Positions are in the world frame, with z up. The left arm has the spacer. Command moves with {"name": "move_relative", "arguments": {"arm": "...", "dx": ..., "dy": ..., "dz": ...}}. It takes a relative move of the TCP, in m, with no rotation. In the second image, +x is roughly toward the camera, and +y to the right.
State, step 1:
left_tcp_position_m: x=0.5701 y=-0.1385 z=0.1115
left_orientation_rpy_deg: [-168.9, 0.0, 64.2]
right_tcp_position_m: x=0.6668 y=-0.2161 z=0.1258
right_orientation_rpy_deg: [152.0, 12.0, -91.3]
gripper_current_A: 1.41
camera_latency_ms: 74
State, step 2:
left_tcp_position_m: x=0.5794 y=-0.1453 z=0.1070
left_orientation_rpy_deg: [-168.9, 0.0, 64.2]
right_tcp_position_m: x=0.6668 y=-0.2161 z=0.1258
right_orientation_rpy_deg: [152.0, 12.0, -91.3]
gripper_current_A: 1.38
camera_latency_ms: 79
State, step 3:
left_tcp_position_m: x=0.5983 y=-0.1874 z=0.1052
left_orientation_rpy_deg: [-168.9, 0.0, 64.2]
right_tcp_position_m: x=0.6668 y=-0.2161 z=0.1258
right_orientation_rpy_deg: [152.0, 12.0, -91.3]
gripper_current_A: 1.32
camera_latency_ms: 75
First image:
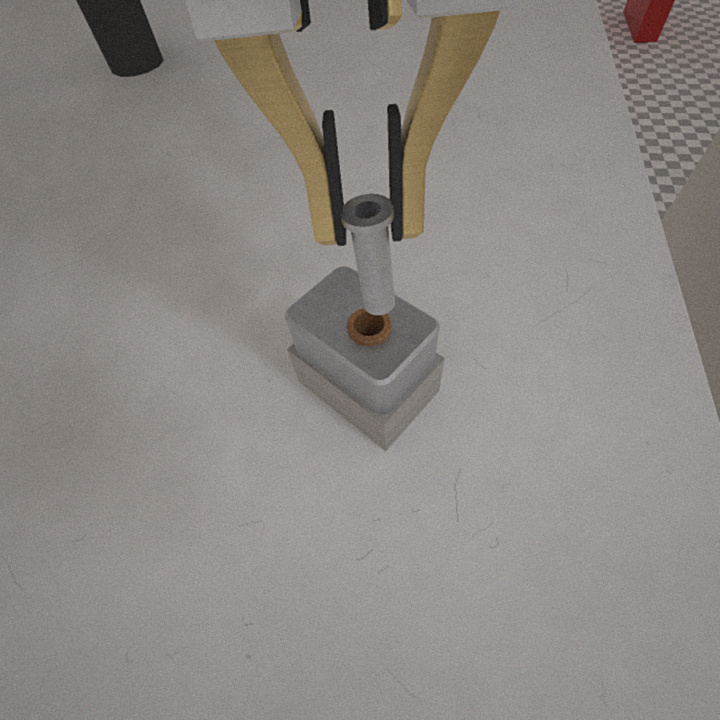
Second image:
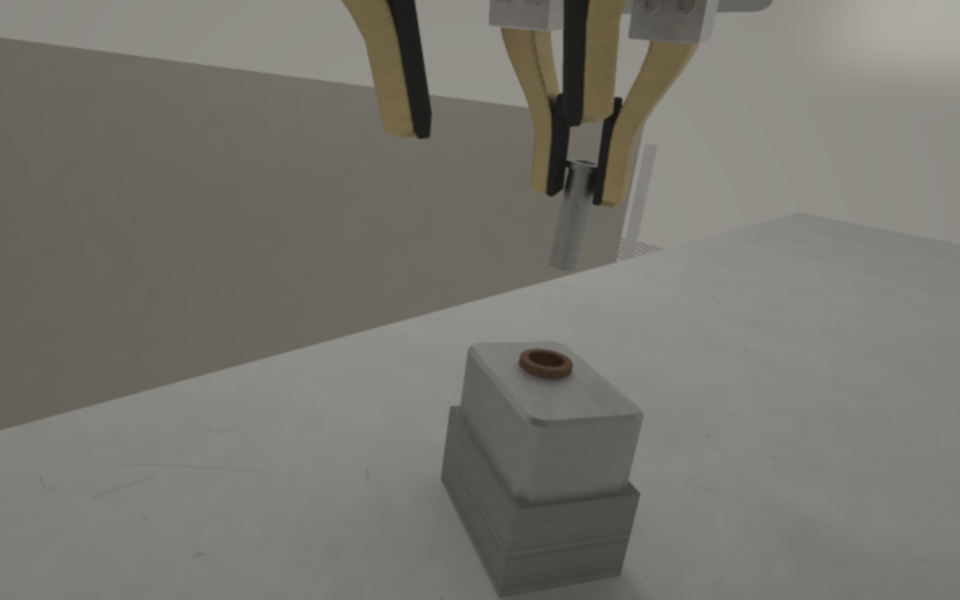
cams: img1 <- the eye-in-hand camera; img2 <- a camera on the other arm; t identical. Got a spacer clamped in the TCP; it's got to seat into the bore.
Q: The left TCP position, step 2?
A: x=0.5794 y=-0.1453 z=0.1070

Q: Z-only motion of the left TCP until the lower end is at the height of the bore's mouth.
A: {"name": "move_relative", "arguments": {"arm": "left", "dx": 0.0000, "dy": 0.0000, "dz": -0.0266}}

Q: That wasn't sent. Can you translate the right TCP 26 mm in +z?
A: {"name": "move_relative", "arguments": {"arm": "right", "dx": 0.0000, "dy": 0.0000, "dz": 0.0260}}

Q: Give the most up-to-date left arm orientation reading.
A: [-168.9, 0.0, 64.2]
